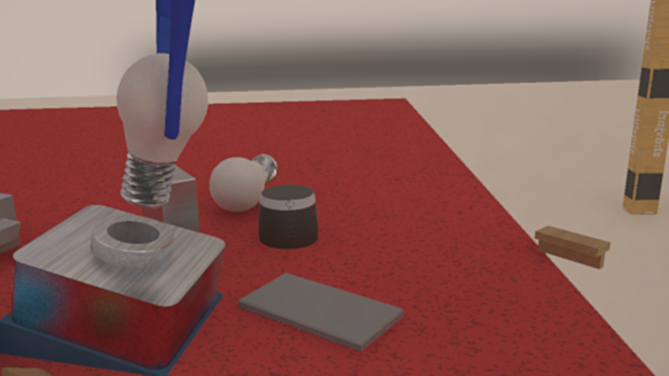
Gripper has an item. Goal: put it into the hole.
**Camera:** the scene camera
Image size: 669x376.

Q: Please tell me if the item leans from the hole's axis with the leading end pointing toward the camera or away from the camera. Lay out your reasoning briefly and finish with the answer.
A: If it were straight, the item would be seen about 67° from end-on
It's seen about 66° from end-on
Its tail end leans 67 - 66 = 1° toward the camera, so its leading end points away from the camera
Final answer: Away
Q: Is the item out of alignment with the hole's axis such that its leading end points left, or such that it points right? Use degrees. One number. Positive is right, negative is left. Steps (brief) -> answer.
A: Leading end at (144, 197)
30 mm back along its center line: (159, 116)
If it were straight, that would be at (154, 114)
The difference has a component of 5.7 px right
At about 3.06 px/mm, that's 5.7 / 3.06 = 1.9 mm
Its tail end leans asin(1.9 / 30) = 4° that way, so its leading end points left
Final answer: -4
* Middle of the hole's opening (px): (133, 232)
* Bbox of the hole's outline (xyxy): [107, 220, 159, 244]
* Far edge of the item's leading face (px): (145, 189)
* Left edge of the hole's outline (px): (107, 229)
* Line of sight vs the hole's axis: 64°
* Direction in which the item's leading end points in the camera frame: [-0.22, 0.91, 0.37]
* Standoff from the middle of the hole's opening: 13.6 mm
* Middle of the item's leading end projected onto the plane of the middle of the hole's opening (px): (140, 233)
